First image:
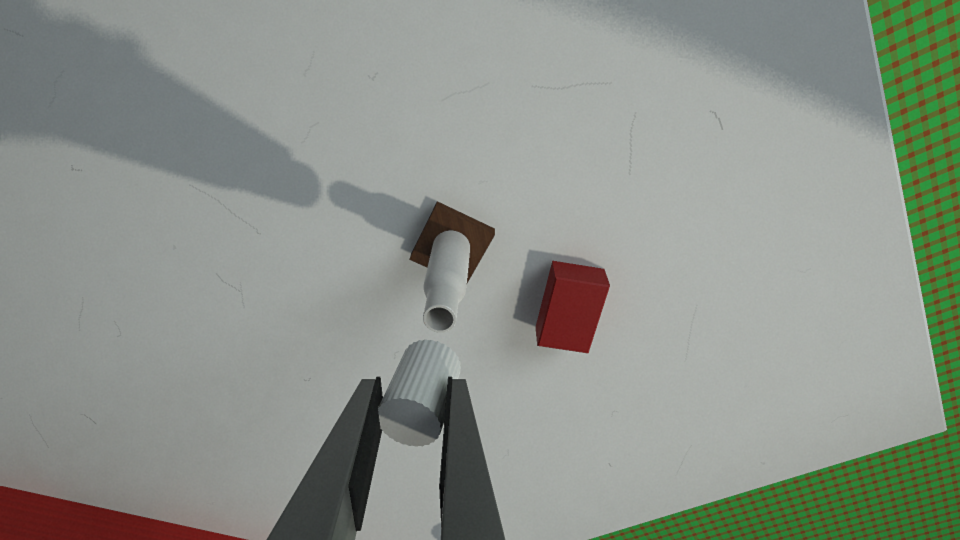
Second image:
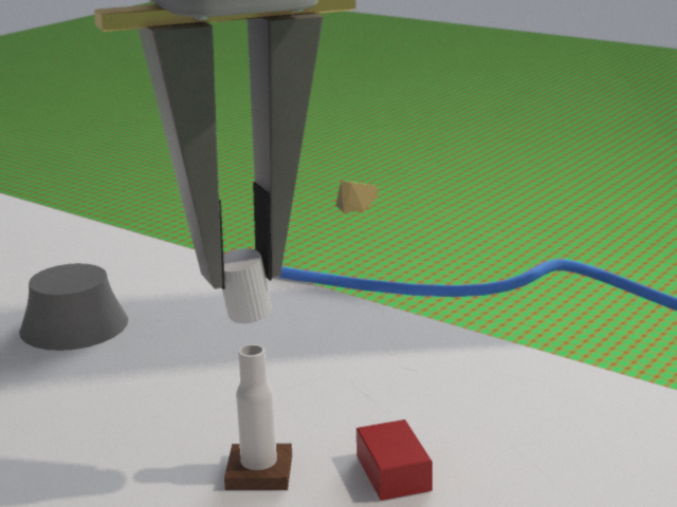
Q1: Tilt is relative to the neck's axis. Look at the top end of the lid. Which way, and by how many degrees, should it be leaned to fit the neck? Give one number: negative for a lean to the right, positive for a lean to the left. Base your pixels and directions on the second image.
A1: -7.6°
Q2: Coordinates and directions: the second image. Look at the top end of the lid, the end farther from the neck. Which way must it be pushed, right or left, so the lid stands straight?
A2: Right
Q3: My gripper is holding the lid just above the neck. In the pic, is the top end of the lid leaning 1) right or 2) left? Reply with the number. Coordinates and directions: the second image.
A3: 2
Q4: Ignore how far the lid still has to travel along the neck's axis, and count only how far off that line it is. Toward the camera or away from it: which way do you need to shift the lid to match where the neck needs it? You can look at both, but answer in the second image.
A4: Away
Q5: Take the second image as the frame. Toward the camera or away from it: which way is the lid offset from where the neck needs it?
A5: Toward
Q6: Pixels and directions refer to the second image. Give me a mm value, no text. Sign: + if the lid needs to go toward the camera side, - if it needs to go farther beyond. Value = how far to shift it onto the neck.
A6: -3.0
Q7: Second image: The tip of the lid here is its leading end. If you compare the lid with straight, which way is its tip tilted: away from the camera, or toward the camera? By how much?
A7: Away from the camera, 6.1 degrees
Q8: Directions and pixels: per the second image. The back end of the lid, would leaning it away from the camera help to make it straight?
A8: Yes
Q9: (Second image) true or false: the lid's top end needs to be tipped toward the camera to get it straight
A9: false
